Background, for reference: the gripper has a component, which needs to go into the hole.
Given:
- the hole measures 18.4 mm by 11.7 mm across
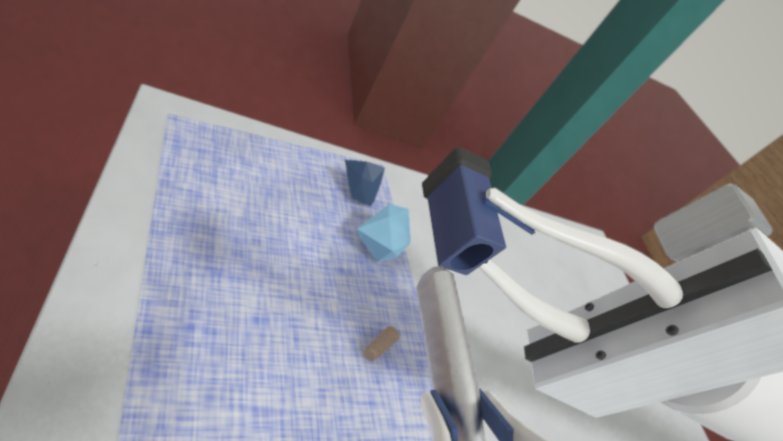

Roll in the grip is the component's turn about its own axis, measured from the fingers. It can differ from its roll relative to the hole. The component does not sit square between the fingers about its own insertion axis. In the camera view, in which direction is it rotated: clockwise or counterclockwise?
Clockwise
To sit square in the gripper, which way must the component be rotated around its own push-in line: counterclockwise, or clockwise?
It must be rotated counterclockwise, by 29 degrees.
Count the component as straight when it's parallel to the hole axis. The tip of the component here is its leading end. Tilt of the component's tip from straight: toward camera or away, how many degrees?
Toward, 2°
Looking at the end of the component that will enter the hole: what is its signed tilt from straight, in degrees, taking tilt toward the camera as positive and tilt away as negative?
2°
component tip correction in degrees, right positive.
2
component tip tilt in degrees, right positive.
-2
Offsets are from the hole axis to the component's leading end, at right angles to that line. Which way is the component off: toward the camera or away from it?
Toward the camera, 8.0 mm.
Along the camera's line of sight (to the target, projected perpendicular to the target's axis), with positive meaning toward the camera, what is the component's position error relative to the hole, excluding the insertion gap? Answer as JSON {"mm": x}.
{"mm": 8.0}
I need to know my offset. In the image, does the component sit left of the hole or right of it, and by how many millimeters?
Left of it, 14.9 mm
